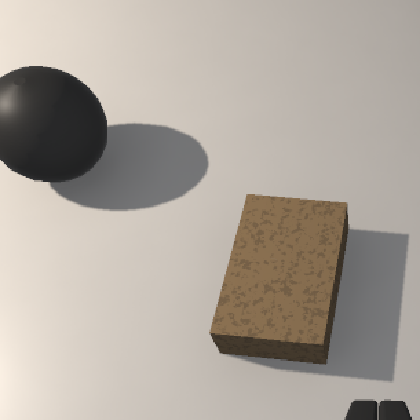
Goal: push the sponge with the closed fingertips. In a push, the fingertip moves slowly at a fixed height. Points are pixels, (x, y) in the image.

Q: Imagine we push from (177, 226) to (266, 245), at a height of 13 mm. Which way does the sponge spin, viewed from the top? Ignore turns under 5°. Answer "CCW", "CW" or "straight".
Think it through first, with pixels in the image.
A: In the image, it goes mostly right.
The center of mass is at (285, 276).
The push's line passes above the center of mass.
Pushing right, above the center of mass, turns it clockwise.
Answer: CW
